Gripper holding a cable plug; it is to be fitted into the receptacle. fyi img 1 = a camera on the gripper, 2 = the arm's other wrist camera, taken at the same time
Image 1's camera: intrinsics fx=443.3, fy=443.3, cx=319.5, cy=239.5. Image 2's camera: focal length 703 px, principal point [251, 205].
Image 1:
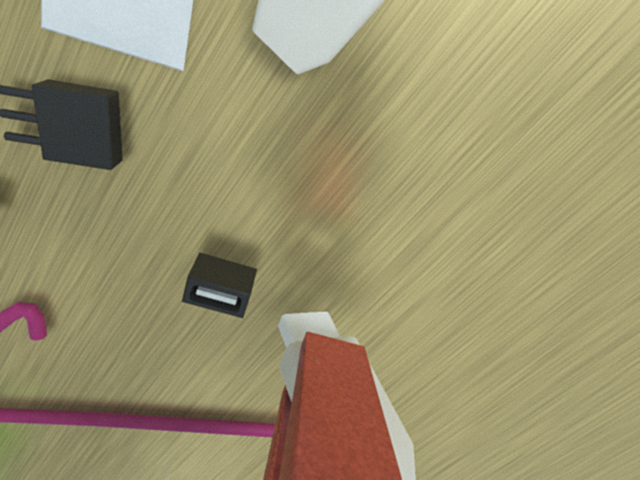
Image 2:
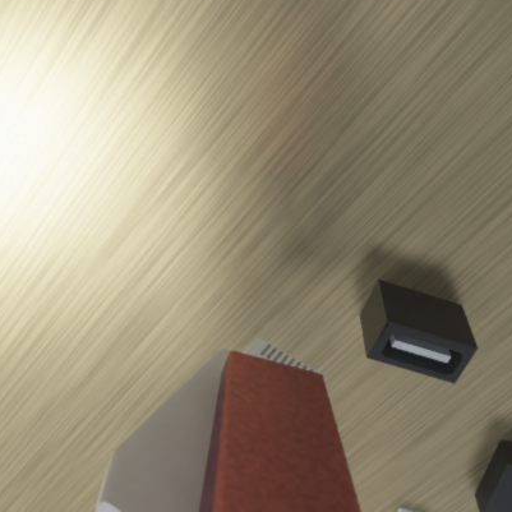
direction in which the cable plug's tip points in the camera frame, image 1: [-0.36, -0.63, 0.69]
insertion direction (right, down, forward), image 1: [0.01, -0.49, 0.87]
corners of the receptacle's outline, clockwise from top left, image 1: [192, 284], [243, 298], [238, 313], [188, 299]

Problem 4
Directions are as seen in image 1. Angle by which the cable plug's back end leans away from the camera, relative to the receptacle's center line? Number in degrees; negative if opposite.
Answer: 7
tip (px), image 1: [303, 318]
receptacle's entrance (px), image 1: [215, 299]
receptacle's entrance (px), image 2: [422, 354]
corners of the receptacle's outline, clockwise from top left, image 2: [392, 332], [465, 354], [451, 376], [379, 355]

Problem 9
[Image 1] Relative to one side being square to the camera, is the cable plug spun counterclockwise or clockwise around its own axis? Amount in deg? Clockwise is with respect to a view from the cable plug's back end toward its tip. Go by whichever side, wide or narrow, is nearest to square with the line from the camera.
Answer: clockwise, 33°

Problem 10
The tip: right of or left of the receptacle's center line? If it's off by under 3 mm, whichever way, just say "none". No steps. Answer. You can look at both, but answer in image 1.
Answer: right
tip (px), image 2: [287, 367]

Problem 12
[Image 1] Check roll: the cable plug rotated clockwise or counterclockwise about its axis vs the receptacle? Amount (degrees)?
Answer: counterclockwise, 1°
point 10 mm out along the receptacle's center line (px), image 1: [205, 326]

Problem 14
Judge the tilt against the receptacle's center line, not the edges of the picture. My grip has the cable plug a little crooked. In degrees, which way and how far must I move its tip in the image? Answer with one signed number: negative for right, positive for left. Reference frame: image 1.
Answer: -24°
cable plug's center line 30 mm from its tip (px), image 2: [193, 484]
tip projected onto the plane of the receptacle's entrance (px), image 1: [304, 304]
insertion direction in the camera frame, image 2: [0.03, -0.49, 0.87]
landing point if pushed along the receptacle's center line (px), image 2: [286, 344]
